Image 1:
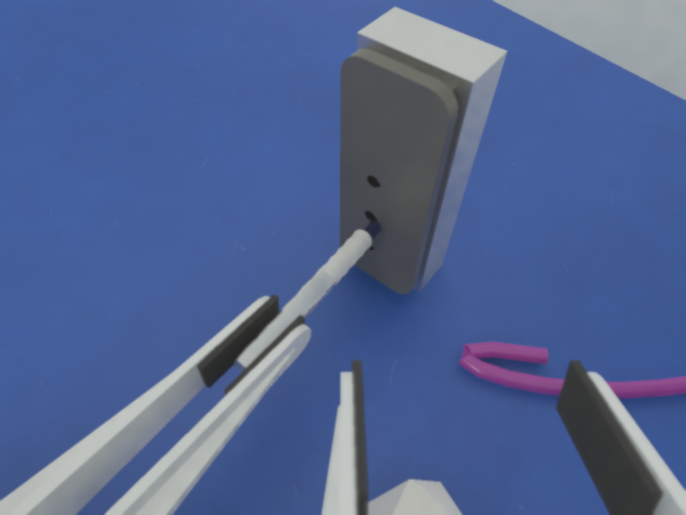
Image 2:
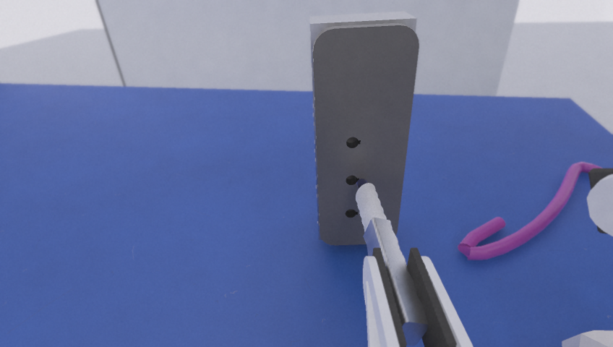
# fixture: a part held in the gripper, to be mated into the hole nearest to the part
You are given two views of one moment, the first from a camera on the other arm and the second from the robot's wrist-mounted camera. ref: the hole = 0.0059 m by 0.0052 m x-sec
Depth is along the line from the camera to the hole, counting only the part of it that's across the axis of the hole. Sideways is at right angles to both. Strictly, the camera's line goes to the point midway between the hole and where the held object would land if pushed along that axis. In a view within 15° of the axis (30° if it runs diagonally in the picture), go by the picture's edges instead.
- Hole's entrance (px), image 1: (370,216)
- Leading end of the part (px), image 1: (375,224)
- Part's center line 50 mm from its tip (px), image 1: (290,318)
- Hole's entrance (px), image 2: (351,180)
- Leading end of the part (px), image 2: (361,182)
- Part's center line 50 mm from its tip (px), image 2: (389,269)
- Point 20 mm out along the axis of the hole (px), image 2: (357,208)
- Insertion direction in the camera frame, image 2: [0.00, -0.53, 0.85]
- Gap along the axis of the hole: 2 mm
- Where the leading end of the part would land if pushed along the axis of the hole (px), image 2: (361,180)
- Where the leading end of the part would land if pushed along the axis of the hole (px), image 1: (379,221)
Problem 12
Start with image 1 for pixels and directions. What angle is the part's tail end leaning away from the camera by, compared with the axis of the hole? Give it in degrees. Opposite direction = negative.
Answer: -1
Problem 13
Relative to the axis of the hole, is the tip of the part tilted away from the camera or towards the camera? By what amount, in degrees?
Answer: Away, 1 degree
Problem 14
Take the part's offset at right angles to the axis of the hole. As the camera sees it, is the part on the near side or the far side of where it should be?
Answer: the near side
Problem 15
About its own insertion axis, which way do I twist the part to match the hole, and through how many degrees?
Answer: Counterclockwise, through 18 degrees.
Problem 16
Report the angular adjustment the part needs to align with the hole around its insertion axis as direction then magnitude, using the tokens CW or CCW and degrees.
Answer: CCW 18
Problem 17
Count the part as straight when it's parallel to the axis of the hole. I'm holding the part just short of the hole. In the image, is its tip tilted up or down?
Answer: Up
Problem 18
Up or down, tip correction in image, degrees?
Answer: Down 2°
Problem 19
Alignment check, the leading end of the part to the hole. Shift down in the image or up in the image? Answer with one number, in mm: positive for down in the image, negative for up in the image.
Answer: -4
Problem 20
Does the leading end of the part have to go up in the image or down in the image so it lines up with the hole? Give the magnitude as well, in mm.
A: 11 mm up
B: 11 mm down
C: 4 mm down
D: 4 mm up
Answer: D
